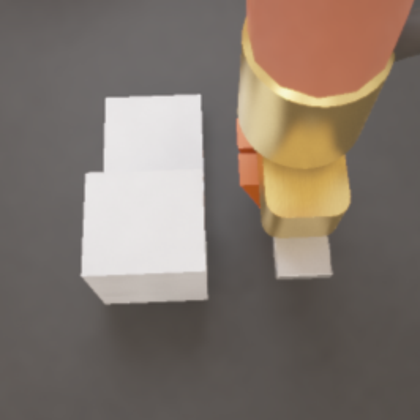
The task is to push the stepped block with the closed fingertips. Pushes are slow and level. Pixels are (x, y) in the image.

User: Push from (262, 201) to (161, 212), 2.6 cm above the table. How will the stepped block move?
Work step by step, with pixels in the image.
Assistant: In the image, it goes mostly left.
The center of mass is at (151, 215).
The push's line passes through the center of mass.
Pushing left, through the center of mass, slides it with almost no turn.
Answer: It slides along with almost no turn.
